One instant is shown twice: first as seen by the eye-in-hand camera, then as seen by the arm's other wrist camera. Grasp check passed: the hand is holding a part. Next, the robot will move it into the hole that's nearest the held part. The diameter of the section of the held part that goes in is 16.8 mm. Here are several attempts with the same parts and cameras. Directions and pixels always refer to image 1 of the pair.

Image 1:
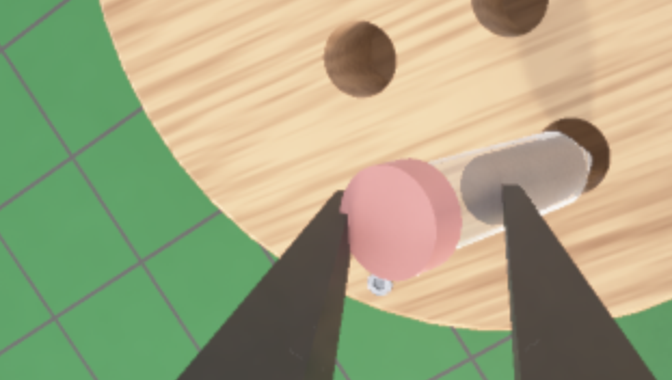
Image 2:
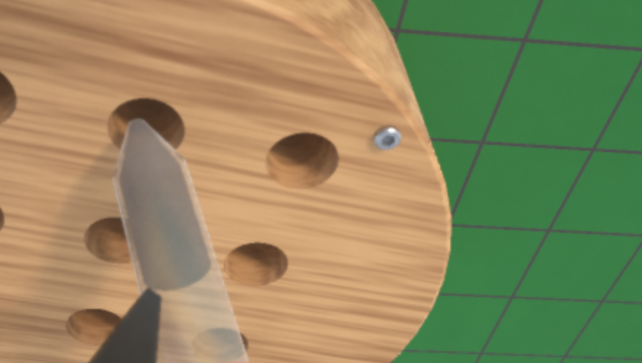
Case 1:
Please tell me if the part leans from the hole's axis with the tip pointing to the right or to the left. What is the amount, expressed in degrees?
18° right
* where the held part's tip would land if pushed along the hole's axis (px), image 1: (584, 158)
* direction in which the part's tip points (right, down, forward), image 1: [0.48, -0.19, 0.85]

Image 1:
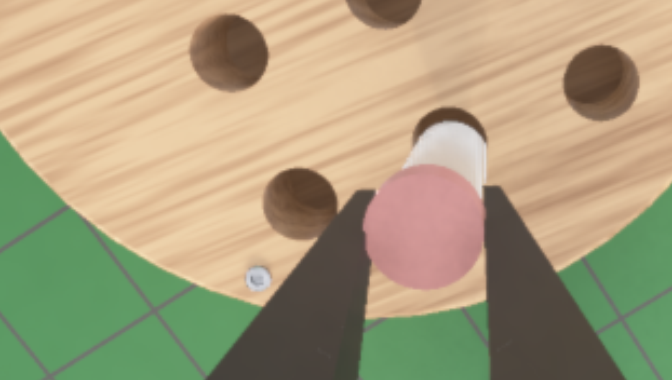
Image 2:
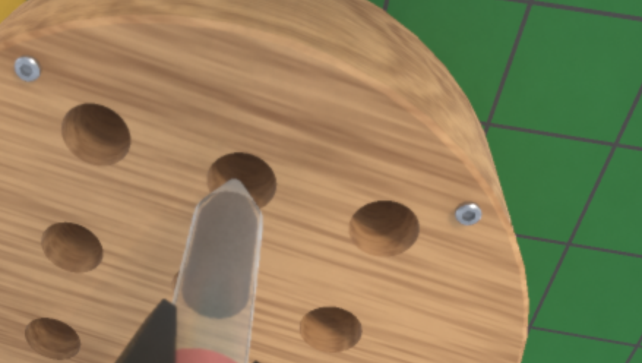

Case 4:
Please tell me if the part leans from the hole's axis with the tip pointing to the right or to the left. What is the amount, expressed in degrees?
2° right
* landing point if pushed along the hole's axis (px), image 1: (456, 143)
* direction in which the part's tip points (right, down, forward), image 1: [-0.01, -0.26, 0.97]

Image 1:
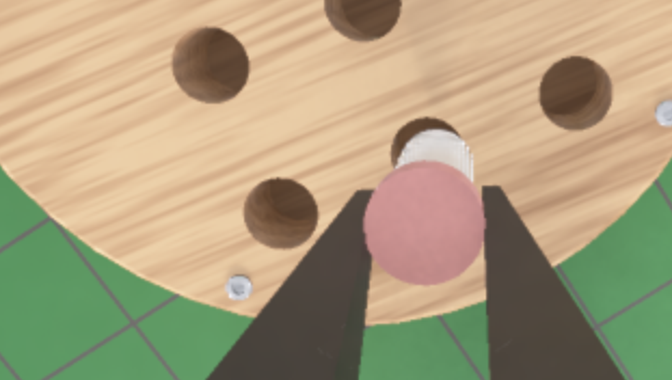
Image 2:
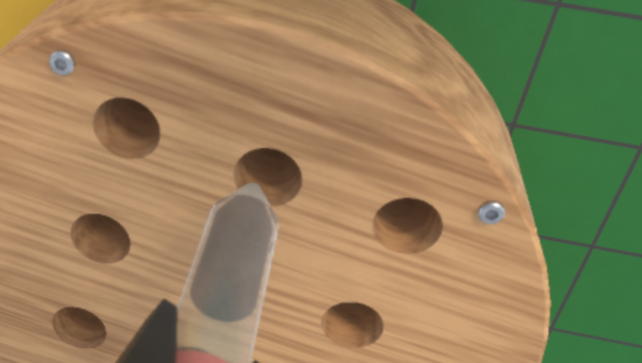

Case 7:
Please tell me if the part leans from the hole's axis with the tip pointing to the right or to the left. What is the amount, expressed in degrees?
0°
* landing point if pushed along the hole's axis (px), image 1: (439, 151)
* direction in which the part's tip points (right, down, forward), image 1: [-0.06, -0.21, 0.97]

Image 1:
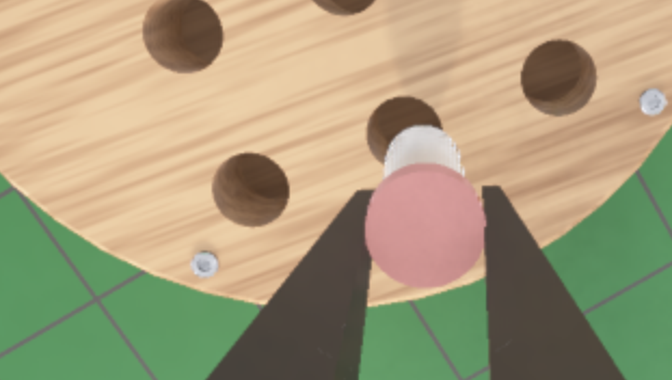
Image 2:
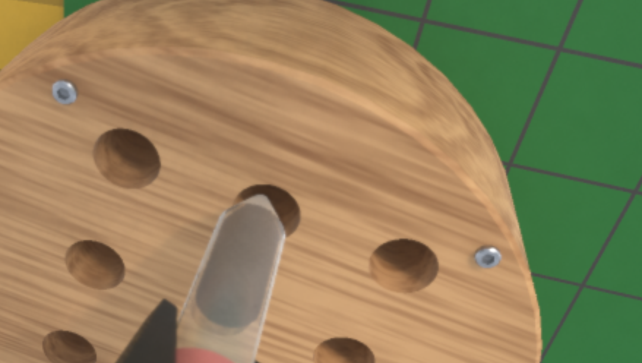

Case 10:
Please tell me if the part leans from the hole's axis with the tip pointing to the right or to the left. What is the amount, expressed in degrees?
2° left
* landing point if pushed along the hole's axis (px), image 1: (423, 149)
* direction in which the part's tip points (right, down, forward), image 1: [-0.12, -0.24, 0.96]

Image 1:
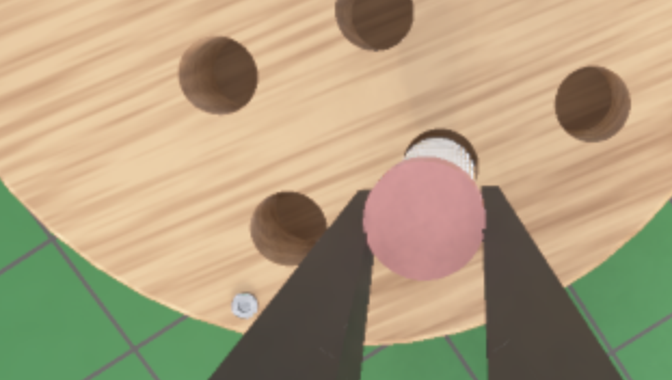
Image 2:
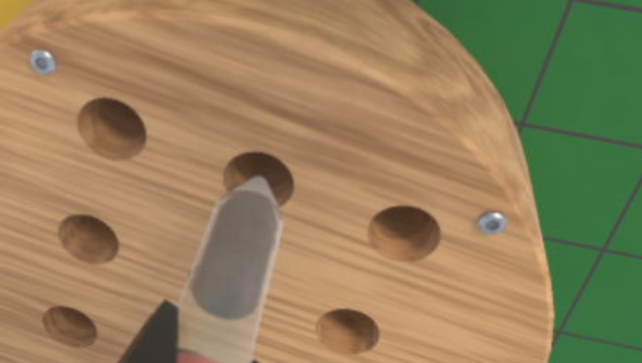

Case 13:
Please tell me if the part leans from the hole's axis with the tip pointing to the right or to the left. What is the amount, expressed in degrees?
0°
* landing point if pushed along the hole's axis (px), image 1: (439, 167)
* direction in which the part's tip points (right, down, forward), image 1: [-0.06, -0.17, 0.98]
